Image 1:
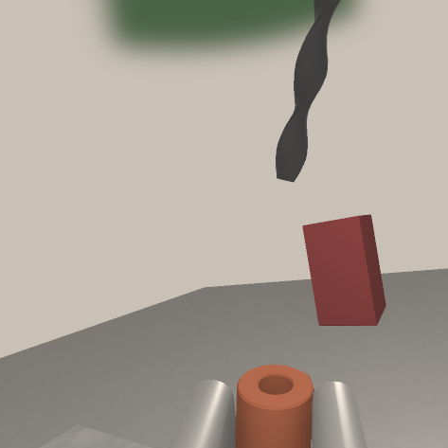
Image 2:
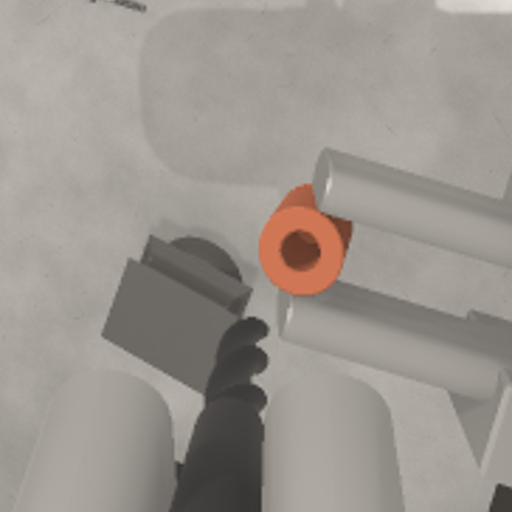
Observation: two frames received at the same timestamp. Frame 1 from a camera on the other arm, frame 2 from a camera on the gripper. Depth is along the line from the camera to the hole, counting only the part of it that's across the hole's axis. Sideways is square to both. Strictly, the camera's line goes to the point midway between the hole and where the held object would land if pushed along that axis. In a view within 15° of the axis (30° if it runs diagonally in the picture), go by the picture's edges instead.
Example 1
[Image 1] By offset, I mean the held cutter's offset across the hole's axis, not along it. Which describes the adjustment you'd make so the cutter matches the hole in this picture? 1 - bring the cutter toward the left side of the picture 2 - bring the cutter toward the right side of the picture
1
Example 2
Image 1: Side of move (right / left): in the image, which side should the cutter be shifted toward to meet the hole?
Left
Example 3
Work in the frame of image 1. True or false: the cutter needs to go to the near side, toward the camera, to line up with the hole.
True
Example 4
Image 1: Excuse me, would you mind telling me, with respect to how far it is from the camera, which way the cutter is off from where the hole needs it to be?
Too far from the camera
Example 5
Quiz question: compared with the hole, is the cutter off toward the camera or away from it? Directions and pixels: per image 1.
Away from it
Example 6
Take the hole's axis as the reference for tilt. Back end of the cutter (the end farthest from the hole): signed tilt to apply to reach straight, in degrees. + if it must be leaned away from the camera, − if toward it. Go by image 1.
7°
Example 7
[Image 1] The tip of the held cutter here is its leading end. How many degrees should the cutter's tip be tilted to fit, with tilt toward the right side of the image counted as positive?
11°
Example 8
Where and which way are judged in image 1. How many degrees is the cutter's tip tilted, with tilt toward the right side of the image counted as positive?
-11°
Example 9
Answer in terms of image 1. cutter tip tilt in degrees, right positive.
-11
